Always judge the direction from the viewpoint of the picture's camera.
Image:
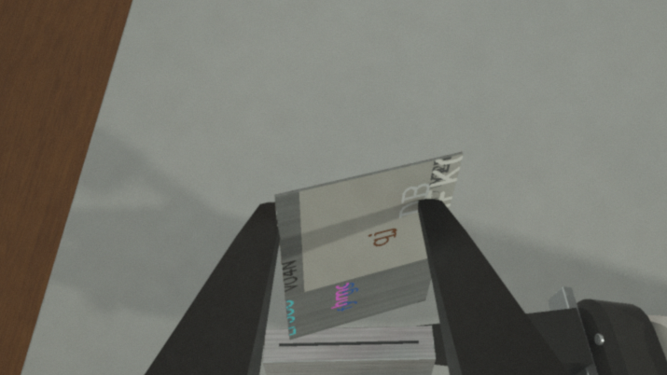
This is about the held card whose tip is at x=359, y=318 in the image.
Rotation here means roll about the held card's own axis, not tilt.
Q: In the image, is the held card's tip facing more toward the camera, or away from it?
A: away

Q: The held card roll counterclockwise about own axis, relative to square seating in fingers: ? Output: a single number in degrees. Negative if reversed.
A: 16.8

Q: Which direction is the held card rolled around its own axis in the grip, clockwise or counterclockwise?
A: counterclockwise
